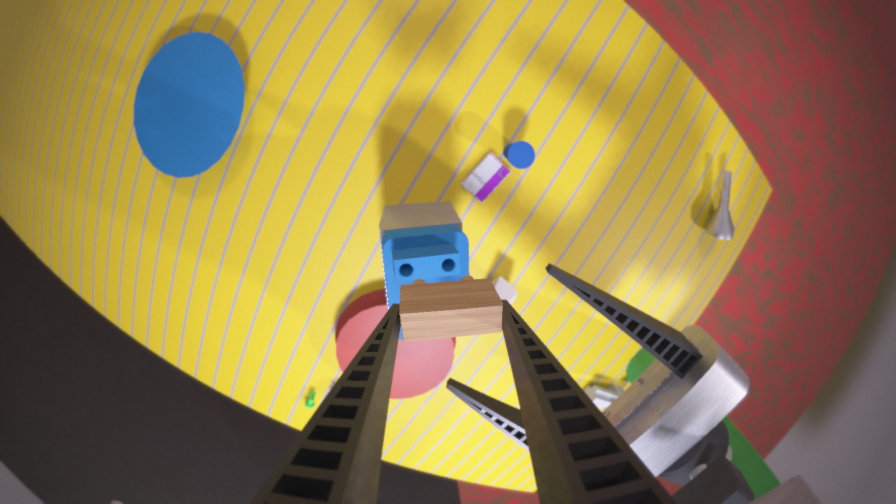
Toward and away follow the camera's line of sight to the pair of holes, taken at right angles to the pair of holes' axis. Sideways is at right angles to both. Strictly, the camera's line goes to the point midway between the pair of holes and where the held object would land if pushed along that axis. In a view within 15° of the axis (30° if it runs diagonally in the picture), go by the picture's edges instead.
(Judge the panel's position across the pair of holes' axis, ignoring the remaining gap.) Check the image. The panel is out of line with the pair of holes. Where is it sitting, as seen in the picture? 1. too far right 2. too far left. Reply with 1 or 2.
1
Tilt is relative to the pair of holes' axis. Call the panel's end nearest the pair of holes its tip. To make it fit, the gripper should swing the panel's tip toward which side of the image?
Left
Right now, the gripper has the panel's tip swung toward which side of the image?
Right
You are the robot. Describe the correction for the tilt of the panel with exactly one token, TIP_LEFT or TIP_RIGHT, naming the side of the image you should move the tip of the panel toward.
TIP_LEFT
